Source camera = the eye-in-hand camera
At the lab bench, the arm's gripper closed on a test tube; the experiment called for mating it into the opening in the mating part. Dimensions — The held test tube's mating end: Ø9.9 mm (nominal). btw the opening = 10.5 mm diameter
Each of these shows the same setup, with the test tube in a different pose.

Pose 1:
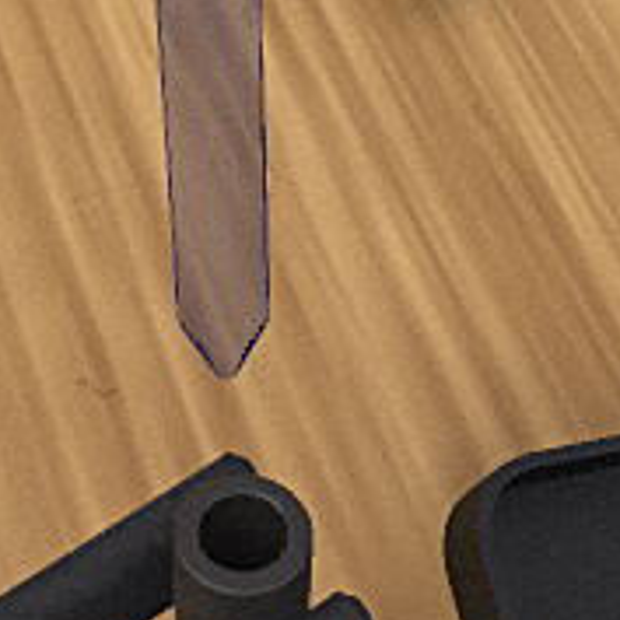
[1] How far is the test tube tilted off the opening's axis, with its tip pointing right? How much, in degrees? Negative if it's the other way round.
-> 2.2
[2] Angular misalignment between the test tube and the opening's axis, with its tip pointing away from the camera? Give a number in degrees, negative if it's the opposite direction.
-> 0.2
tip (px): (226, 371)
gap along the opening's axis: 24.7 mm

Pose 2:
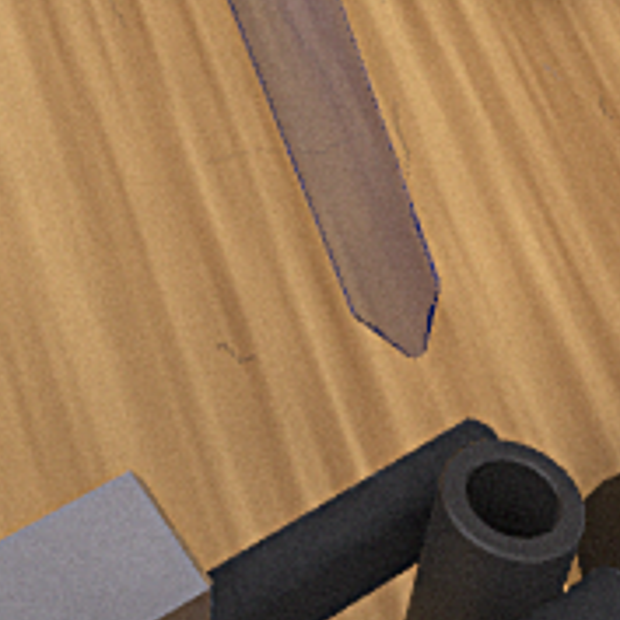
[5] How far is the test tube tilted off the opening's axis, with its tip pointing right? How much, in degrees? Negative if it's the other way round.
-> 22.7
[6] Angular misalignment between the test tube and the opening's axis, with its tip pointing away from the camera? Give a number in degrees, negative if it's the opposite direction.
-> 8.8
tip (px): (415, 349)
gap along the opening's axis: 18.1 mm

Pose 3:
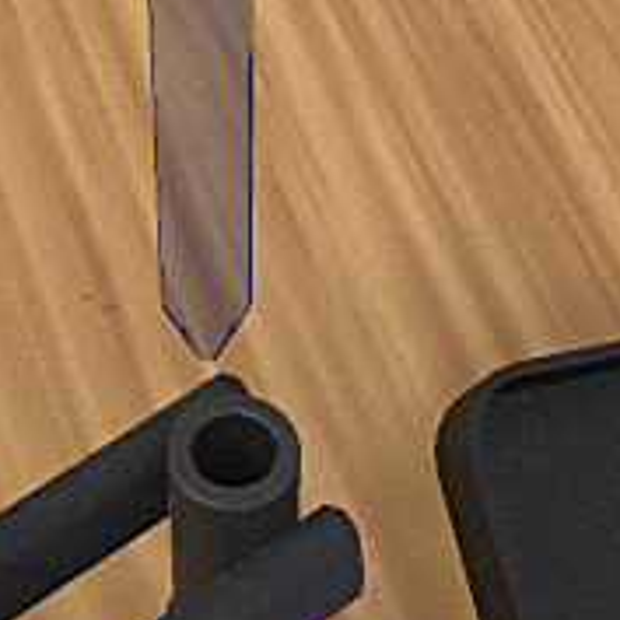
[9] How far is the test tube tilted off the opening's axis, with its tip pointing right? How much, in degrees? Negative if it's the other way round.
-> 0.0
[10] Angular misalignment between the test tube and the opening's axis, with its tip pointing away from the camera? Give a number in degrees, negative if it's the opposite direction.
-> -1.4
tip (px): (207, 352)
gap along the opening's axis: 23.0 mm

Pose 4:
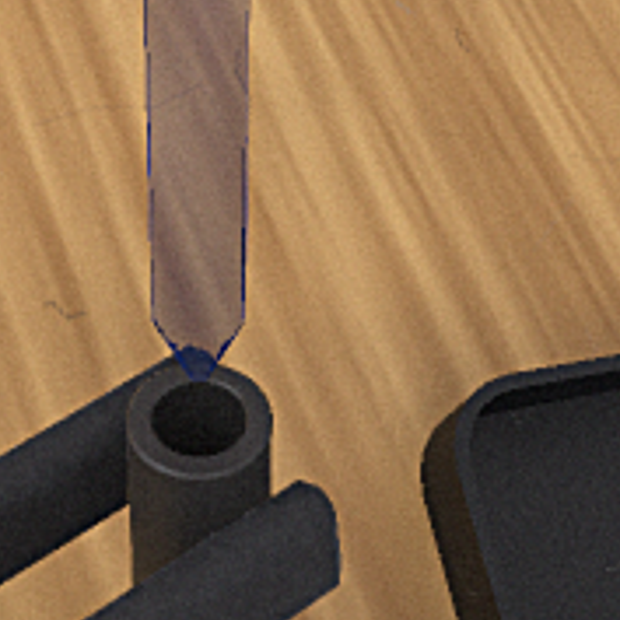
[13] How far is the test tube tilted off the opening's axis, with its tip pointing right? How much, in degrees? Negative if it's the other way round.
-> 0.0
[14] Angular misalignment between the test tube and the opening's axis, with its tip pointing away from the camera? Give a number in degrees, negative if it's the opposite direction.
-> 0.0
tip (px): (198, 372)
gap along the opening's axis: 6.8 mm

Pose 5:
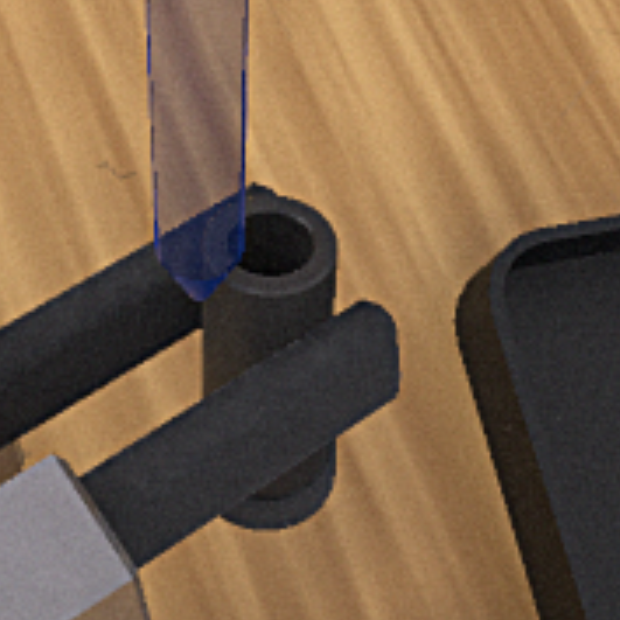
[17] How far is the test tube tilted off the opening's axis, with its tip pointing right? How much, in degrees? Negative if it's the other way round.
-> -0.1
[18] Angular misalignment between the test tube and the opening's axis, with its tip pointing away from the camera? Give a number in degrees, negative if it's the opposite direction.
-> 6.9
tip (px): (199, 291)
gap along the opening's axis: 0.3 mm

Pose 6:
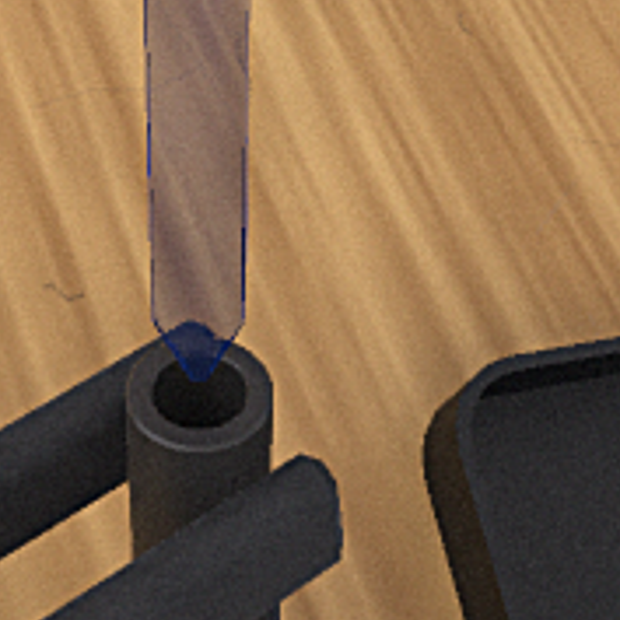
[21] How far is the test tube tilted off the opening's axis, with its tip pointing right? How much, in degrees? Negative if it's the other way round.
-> 0.0
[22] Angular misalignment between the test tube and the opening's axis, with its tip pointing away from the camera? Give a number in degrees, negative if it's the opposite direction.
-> 0.0
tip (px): (198, 372)
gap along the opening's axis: 2.8 mm

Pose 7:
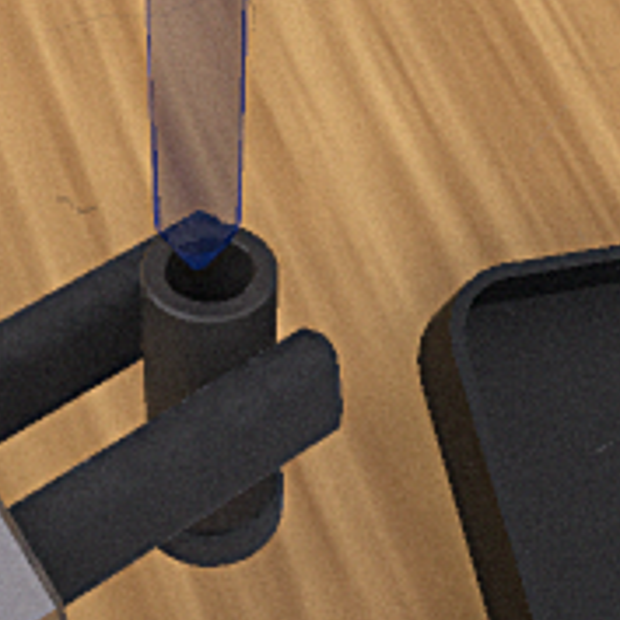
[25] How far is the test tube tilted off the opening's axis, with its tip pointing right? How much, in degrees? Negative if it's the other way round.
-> -0.2
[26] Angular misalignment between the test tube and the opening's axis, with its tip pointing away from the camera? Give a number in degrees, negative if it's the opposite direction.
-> 12.6
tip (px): (197, 260)
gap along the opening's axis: 1.9 mm
